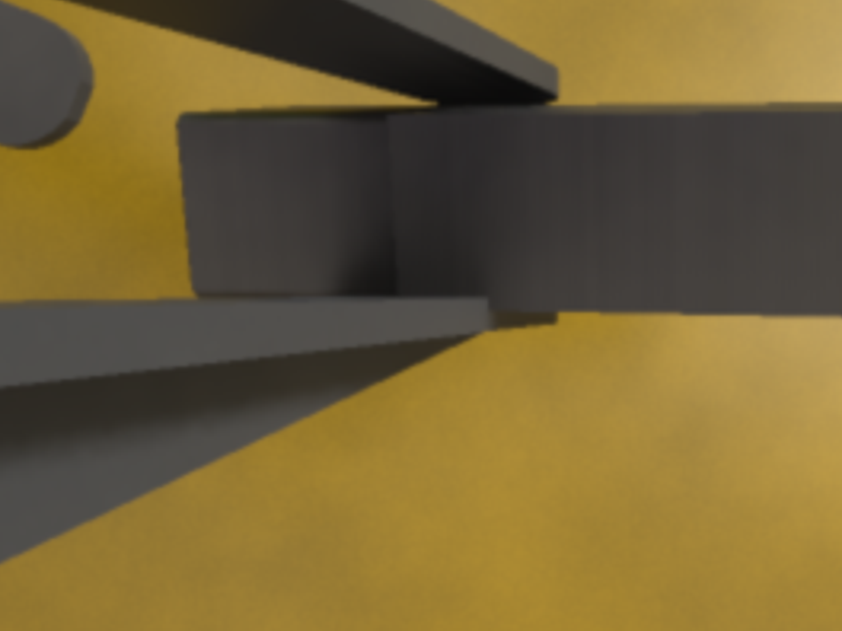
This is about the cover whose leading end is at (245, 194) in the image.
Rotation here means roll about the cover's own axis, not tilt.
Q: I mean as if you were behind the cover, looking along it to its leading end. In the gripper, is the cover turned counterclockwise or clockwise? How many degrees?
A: counterclockwise, 11°
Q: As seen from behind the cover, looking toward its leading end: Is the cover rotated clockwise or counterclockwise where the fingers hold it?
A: counterclockwise
